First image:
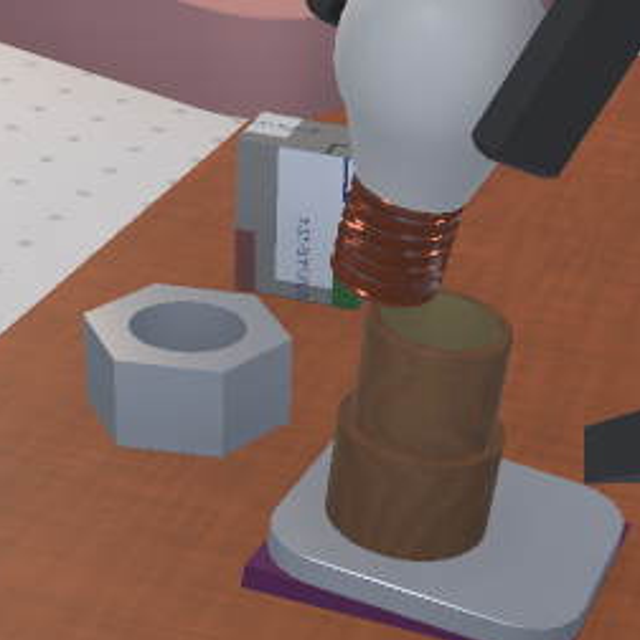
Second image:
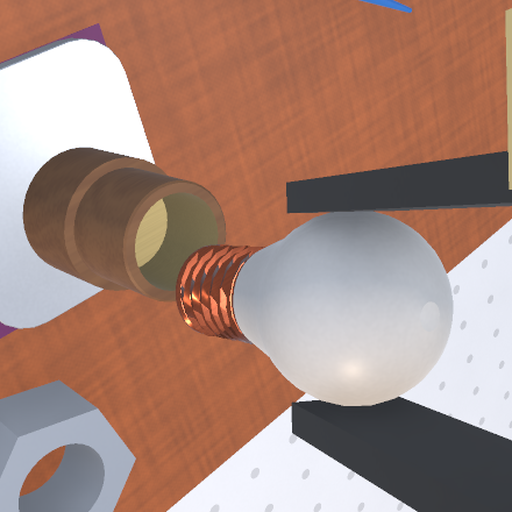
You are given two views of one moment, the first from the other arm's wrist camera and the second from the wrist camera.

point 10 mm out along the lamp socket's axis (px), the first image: (451, 260)
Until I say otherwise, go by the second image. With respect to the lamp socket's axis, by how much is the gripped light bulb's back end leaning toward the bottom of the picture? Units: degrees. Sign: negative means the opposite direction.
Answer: -8.5
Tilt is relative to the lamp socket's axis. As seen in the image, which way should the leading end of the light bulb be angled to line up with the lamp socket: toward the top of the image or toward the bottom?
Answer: top
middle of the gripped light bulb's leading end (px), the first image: (384, 277)
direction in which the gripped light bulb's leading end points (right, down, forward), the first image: [-0.30, 0.70, 0.65]
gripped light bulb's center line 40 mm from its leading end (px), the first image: (453, 31)
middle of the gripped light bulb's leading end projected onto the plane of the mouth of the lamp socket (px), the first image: (380, 304)
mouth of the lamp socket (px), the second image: (177, 242)
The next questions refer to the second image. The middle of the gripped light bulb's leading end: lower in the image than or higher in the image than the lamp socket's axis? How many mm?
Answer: lower, 6.1 mm
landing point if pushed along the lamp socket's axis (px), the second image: (196, 284)
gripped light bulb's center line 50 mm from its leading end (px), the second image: (426, 316)
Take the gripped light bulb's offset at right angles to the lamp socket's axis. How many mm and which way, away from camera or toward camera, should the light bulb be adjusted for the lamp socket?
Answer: 7.3 mm toward the camera.
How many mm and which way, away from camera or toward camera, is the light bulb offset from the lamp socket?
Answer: 7.3 mm away from the camera.
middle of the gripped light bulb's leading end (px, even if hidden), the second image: (210, 289)
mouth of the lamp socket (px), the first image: (440, 320)
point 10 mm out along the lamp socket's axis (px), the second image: (210, 252)
